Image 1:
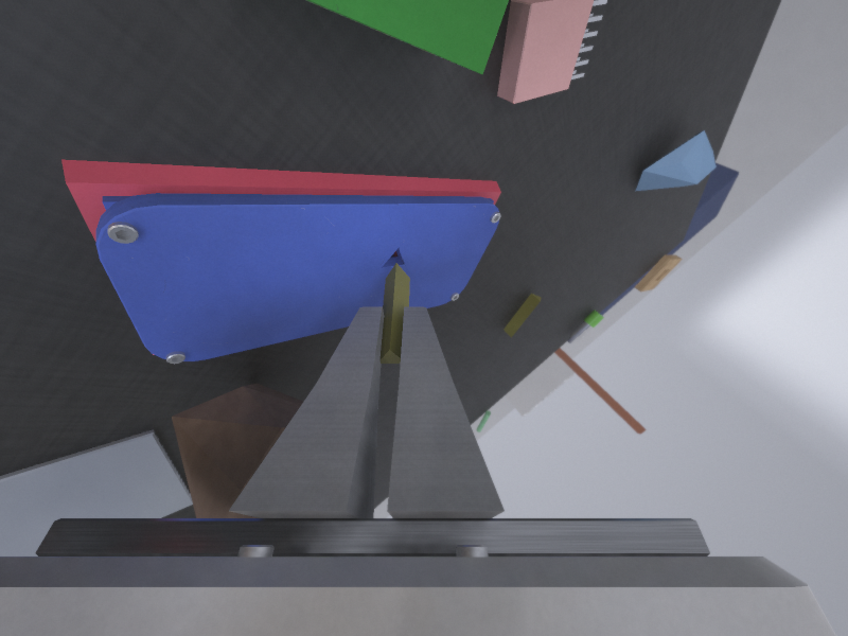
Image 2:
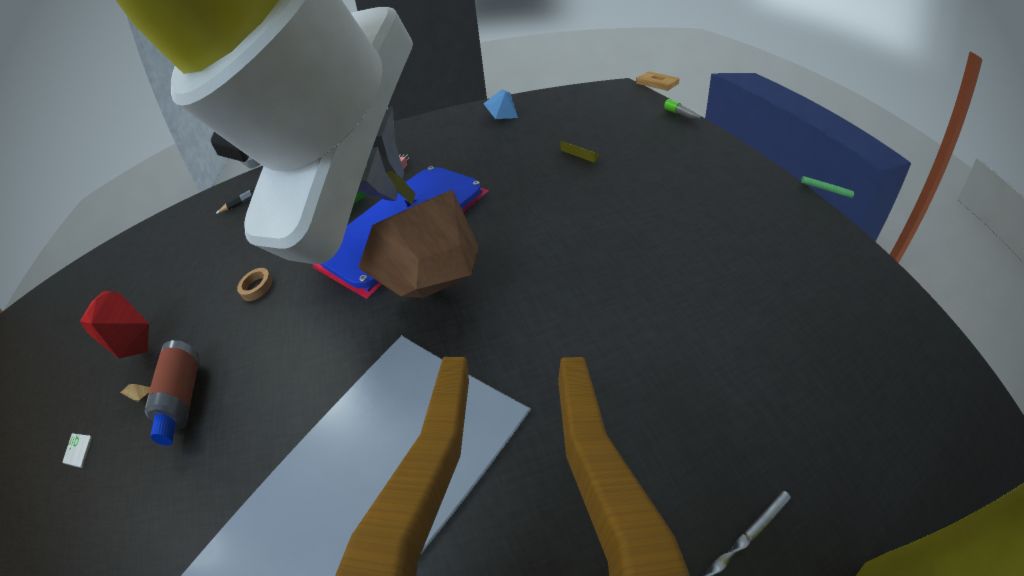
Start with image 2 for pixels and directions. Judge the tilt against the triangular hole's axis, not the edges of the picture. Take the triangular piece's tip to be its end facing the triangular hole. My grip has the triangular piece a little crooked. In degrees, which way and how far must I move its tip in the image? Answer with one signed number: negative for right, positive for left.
18°
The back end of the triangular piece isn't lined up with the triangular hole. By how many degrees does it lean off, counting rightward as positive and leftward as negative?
-18°
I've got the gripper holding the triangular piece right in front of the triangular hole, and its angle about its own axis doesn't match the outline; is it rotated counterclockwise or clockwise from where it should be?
It's rotated 19° counterclockwise from where it should be.
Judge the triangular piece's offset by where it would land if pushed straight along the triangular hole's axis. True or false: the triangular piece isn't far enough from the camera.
True
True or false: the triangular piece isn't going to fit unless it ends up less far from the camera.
False
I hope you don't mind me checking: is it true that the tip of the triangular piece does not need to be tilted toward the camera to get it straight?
No
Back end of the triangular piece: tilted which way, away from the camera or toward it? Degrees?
Toward the camera, 25°
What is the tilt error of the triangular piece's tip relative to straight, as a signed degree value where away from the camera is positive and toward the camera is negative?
+25°
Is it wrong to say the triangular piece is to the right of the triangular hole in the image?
No
